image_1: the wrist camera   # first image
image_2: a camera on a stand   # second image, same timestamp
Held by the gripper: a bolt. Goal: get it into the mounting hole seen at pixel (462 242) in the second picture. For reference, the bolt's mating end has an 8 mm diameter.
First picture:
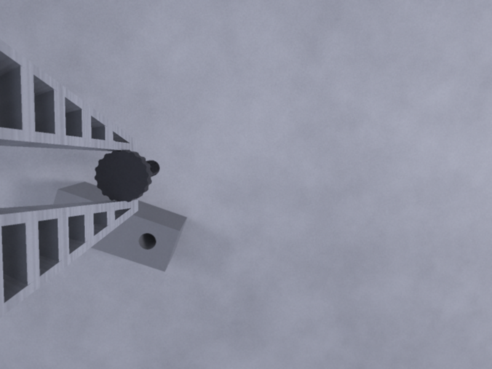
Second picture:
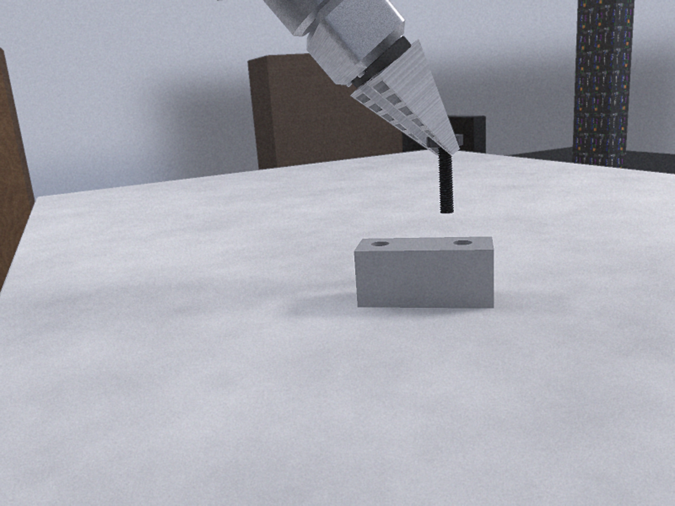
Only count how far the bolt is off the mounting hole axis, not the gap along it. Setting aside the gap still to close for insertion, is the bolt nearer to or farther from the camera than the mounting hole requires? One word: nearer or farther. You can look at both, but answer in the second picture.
farther

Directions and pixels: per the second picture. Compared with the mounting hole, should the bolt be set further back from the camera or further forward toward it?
Further forward

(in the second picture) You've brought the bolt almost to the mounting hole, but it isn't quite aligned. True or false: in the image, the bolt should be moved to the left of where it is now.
False
